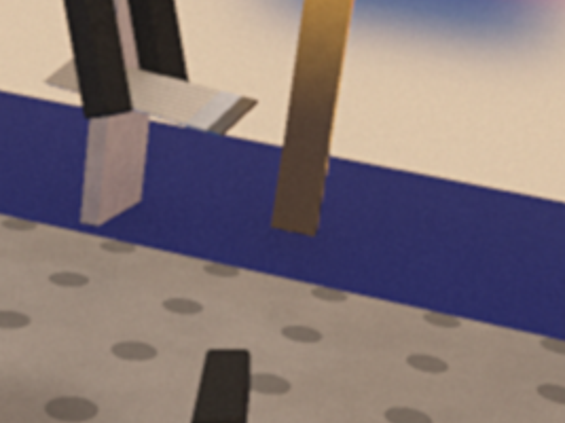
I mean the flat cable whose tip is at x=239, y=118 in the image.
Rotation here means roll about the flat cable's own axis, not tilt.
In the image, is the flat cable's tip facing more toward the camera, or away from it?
toward

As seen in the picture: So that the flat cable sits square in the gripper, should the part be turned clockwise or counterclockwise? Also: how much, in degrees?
clockwise, 31°
